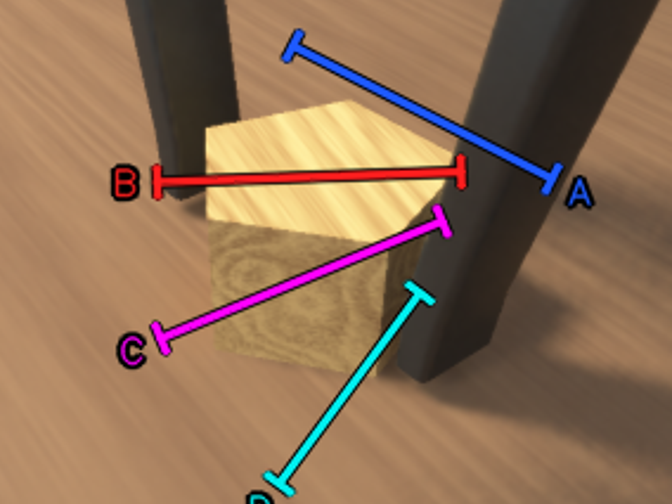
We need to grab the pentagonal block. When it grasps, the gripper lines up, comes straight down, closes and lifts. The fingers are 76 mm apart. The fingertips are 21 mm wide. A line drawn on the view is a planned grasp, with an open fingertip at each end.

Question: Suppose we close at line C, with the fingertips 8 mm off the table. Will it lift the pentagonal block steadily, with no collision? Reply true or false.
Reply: true
